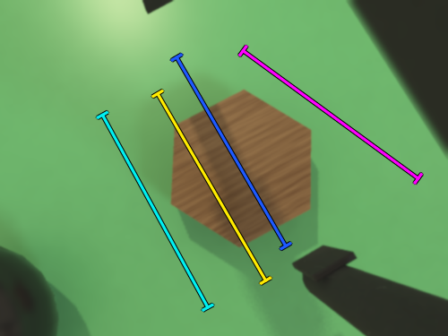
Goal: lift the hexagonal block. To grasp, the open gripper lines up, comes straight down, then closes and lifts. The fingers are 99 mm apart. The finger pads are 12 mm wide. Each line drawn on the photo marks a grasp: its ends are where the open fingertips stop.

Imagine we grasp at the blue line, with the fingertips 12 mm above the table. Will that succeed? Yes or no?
Yes
